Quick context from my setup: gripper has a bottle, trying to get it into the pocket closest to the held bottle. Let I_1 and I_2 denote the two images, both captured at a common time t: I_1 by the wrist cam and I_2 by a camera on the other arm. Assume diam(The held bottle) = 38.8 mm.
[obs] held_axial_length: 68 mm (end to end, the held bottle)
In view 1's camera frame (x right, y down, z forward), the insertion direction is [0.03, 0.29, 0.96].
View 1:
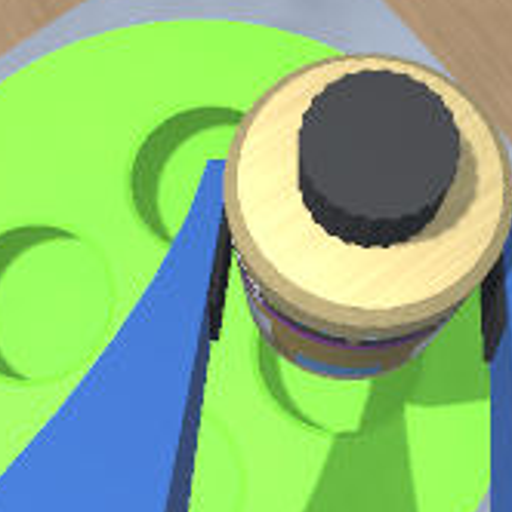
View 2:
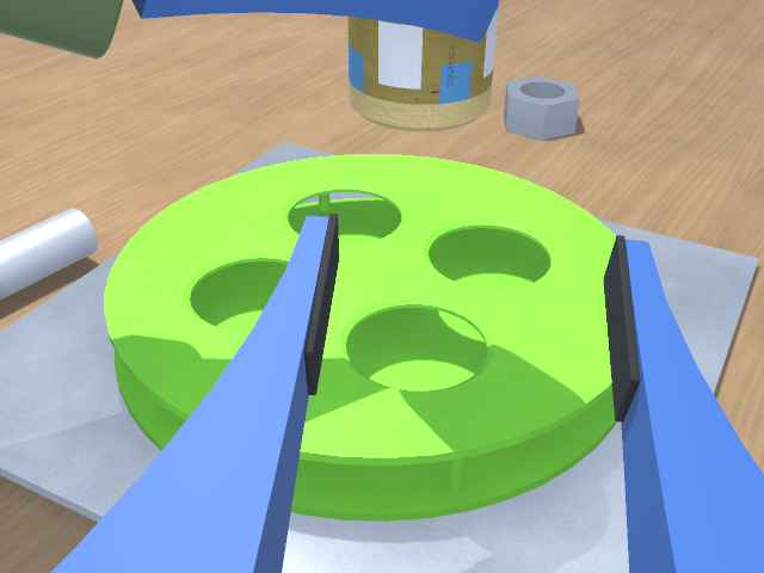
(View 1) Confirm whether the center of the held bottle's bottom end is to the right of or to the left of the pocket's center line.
left
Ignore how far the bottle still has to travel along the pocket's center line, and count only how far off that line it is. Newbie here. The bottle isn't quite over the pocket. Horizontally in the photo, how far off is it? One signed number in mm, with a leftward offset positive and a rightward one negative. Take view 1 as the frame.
+2.8 mm
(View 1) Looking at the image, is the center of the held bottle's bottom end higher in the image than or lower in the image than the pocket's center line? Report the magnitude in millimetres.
lower, 0.7 mm
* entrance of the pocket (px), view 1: (341, 347)
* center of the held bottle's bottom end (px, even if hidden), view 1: (347, 280)
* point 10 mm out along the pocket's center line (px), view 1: (343, 341)
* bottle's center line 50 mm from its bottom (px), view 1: (368, 192)
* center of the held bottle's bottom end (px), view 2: (419, 105)
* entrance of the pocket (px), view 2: (416, 341)
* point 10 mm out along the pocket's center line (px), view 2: (417, 316)
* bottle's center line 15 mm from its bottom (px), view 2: (421, 52)
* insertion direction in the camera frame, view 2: [-0.01, 0.83, 0.56]
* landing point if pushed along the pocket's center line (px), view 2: (410, 337)
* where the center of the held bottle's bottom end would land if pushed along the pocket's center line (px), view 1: (331, 350)
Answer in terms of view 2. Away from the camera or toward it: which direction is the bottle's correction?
Toward the camera.
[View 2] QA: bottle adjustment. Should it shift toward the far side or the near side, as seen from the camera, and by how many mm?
Near side, 2.1 mm
